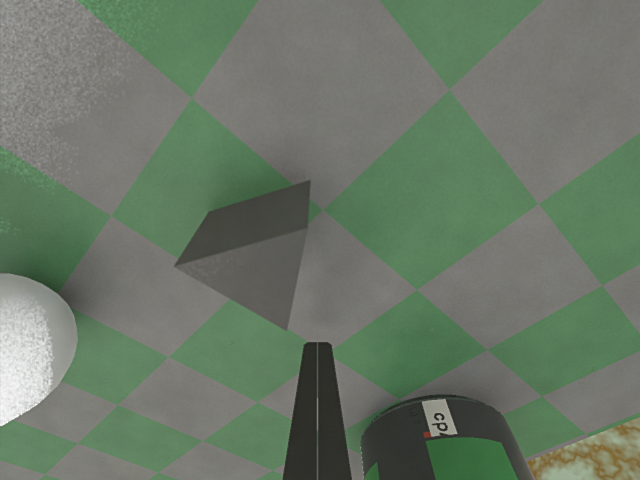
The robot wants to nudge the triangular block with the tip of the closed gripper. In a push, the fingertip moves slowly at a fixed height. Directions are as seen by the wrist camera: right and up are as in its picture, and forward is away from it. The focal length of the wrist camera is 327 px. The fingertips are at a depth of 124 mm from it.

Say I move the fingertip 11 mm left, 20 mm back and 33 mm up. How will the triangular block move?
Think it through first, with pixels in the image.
The push goes from (317, 347) to (281, 265).
In the image, it goes mostly up.
The center of mass is at (264, 246). Projected to the push's height, it's at (267, 235).
The push's line passes through the center of mass.
Pushing up, through the center of mass, slides it with almost no turn.
Answer: It slides along with almost no turn.
